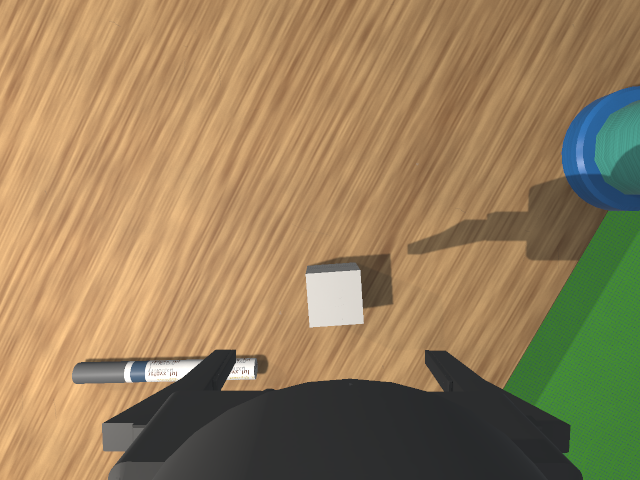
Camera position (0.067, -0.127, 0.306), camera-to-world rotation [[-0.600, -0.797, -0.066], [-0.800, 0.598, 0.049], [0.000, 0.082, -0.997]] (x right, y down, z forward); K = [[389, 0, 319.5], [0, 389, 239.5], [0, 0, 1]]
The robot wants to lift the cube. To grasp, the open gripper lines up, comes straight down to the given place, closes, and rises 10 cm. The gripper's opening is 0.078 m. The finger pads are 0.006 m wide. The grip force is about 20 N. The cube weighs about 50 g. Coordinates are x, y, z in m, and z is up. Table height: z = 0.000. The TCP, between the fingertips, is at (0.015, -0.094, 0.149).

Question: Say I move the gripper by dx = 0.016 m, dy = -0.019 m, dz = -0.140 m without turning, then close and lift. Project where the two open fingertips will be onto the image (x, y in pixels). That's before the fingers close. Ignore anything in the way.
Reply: (282, 255) and (383, 256)

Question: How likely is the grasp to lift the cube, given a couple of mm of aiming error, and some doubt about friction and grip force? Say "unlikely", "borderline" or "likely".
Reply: unlikely
